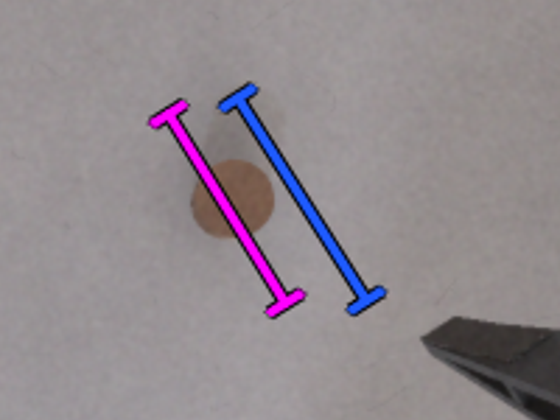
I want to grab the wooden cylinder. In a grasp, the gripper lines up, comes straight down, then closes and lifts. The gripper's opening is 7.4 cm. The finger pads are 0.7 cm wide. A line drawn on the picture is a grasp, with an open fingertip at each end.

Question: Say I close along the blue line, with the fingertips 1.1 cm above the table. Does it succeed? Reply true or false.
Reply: false
